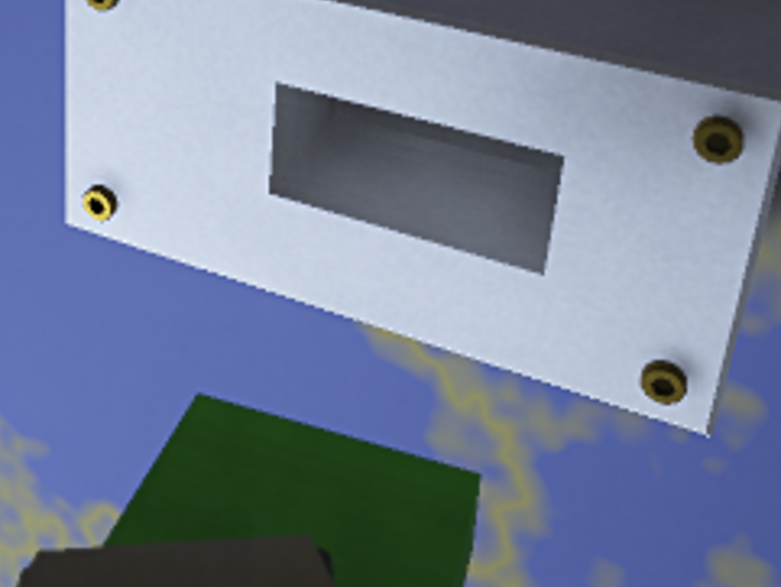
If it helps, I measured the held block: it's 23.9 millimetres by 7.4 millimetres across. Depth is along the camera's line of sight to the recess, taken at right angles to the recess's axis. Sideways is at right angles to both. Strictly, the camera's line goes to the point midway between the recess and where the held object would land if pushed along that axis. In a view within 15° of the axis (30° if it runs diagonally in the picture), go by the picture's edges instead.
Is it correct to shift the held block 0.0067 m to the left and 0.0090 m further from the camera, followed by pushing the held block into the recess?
No. That move goes the wrong way. Tilt the held block's back end 3° to the left, pivoting on its leading end. Roll it 2° clockwise, as seen from its back end. Shift the held block 0.0067 m to the left and 0.0090 m nearer to the camera. Then push it straight in.
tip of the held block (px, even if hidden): (333, 463)
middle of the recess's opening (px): (406, 176)
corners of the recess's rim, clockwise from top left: (276, 81), (564, 156), (544, 275), (268, 193)
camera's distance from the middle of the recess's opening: 11.4 cm
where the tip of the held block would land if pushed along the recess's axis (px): (428, 273)
